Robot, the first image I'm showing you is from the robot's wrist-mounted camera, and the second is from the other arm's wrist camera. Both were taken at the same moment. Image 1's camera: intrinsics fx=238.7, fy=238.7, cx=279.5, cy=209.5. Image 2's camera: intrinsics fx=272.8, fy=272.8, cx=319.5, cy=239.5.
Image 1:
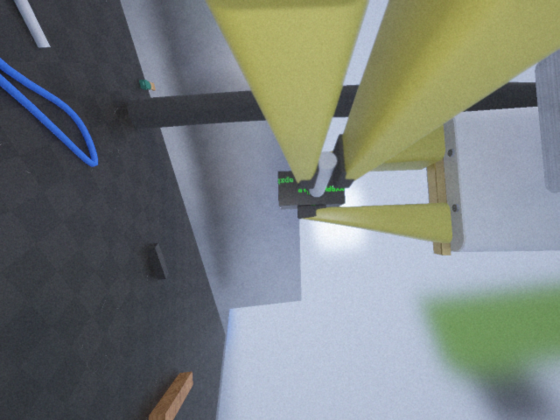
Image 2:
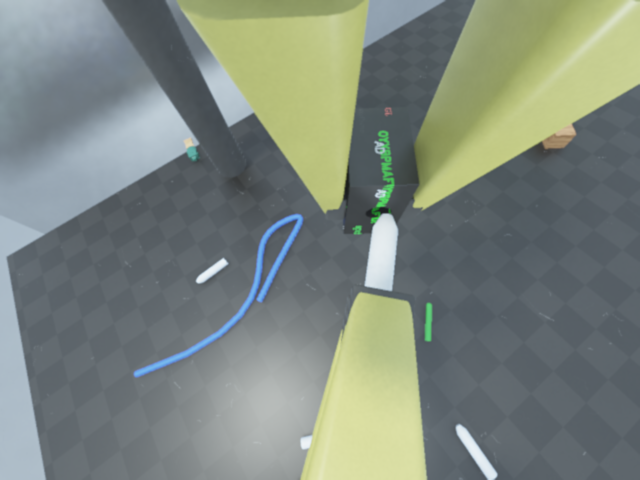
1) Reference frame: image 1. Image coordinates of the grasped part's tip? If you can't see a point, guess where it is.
(315, 193)
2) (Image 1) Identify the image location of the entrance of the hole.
(313, 189)
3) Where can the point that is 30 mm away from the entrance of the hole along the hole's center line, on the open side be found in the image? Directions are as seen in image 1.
(318, 180)
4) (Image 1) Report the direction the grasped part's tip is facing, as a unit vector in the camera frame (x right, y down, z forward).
[0.03, 0.28, 0.96]
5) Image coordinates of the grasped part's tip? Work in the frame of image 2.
(386, 216)
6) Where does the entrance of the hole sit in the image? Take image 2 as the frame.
(378, 212)
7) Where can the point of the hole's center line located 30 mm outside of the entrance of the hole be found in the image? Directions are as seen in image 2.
(385, 286)
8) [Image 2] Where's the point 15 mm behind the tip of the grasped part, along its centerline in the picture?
(382, 251)
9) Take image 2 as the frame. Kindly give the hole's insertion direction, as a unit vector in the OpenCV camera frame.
[-0.01, -0.94, 0.34]
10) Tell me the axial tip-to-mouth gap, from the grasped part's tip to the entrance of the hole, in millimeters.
2.3
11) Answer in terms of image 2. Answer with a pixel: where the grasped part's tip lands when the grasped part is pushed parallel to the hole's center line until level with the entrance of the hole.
(386, 211)
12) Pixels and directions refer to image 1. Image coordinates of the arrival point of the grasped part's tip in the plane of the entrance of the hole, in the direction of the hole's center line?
(315, 193)
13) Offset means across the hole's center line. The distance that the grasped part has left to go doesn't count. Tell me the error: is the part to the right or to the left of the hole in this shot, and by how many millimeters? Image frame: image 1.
To the right, 1.3 millimeters
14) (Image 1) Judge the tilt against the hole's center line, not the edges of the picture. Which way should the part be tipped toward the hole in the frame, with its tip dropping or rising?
rising
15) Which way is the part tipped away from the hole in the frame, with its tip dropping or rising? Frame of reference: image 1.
dropping
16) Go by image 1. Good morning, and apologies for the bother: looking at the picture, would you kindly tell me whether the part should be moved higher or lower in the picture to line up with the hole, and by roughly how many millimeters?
Higher, by 2.9 mm
